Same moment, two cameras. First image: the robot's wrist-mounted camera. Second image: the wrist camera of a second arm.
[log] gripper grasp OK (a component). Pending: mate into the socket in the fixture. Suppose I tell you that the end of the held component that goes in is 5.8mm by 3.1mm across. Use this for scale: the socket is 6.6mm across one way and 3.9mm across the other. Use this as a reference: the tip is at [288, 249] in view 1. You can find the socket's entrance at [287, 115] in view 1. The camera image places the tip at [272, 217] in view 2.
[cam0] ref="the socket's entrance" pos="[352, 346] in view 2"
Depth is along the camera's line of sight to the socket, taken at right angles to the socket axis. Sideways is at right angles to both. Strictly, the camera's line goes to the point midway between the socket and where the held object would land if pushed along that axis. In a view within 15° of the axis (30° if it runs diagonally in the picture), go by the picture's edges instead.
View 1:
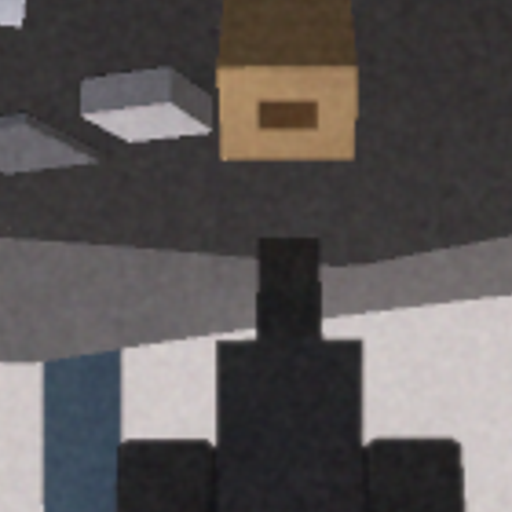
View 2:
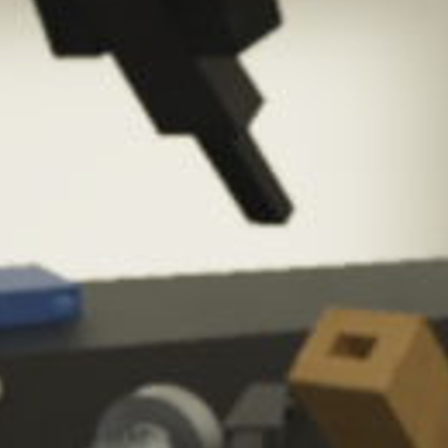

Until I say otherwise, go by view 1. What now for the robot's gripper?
It's lined up and straight, so push it straight in.
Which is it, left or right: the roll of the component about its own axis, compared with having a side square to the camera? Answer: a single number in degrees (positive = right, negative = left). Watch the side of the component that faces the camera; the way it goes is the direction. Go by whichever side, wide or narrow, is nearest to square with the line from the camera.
0
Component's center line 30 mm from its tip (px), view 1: [290, 488]
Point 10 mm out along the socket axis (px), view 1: [288, 165]
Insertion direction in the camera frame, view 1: [0.00, -0.80, 0.60]
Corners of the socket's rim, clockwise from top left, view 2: [338, 332], [379, 337], [367, 360], [325, 355]
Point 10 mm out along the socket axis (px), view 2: [321, 296]
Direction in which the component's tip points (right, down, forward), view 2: [0.41, 0.58, 0.71]
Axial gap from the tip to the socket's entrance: 24.3 mm
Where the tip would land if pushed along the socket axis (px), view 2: [352, 346]
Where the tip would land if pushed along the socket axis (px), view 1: [287, 115]
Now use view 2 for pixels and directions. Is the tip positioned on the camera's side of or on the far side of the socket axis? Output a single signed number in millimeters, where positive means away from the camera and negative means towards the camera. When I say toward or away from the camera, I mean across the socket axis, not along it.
0.0
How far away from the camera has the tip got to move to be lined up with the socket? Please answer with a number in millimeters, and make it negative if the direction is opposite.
0.0
